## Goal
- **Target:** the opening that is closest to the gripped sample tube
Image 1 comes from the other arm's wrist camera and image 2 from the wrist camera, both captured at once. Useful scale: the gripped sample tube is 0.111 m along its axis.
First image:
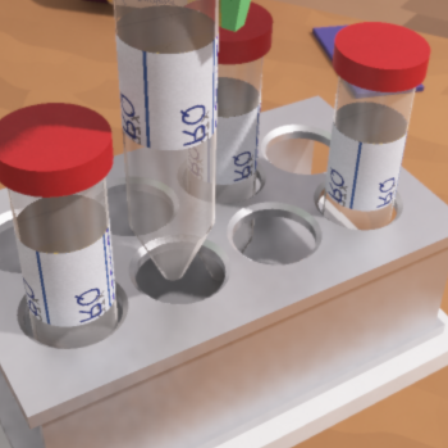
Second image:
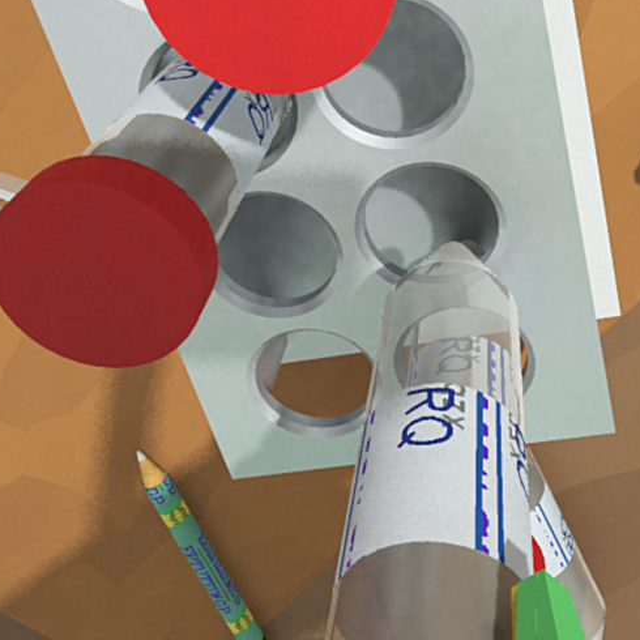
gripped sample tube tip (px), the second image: (453, 254)
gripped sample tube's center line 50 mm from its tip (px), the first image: (169, 138)
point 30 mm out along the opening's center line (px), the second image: (421, 316)

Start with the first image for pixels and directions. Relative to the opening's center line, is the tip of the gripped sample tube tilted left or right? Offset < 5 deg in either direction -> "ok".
ok
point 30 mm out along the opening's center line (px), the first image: (179, 192)

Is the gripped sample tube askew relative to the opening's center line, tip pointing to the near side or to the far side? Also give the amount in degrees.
0 deg
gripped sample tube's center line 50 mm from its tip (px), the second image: (443, 425)
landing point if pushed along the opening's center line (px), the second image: (454, 246)
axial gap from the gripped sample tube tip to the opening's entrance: 3.2 mm
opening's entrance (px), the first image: (180, 267)
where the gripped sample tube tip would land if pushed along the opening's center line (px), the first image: (173, 280)
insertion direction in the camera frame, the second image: [0.07, -0.44, 0.90]
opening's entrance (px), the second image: (430, 230)
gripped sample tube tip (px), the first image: (173, 273)

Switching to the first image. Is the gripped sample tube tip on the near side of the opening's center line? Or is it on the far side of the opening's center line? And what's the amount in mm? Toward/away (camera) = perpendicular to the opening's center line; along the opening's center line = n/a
near side, 5.7 mm

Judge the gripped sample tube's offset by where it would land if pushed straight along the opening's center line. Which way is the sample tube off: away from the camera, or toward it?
toward
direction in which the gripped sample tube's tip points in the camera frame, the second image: [0.07, -0.44, 0.90]
